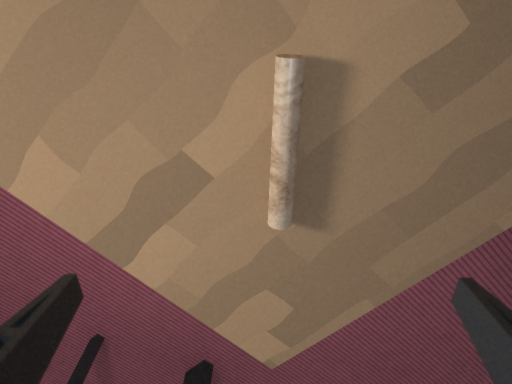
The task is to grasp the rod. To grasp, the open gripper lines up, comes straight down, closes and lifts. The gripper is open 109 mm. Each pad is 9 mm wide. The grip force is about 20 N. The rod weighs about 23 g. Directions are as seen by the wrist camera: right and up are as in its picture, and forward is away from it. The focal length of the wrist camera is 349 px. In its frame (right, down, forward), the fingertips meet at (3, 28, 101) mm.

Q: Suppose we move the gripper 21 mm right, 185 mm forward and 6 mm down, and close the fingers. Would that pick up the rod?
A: No.

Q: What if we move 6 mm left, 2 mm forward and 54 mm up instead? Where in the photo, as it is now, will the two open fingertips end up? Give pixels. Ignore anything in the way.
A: (65, 105) and (431, 103)

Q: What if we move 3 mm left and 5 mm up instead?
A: (70, 267) and (444, 270)

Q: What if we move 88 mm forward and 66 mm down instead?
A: (161, 362) and (362, 365)

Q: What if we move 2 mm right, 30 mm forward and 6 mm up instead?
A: (126, 248) and (414, 250)

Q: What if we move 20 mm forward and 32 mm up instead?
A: (109, 179) and (421, 180)

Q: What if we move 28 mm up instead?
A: (80, 191) and (454, 192)

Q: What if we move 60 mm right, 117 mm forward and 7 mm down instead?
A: (268, 247) and (443, 249)
